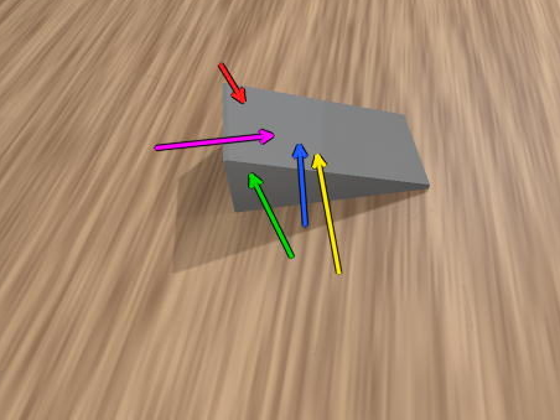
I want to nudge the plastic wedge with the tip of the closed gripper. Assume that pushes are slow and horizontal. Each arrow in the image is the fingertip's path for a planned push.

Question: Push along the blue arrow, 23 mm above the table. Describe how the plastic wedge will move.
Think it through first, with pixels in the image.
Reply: The push goes from [305, 225] to [299, 146].
In the image, it goes mostly up.
The center of mass is at [299, 147]. Projected to the push's height, it's at [299, 132].
The push's line passes through the center of mass.
Pushing up, through the center of mass, slides it with almost no turn.
Answer: It slides along with almost no turn.
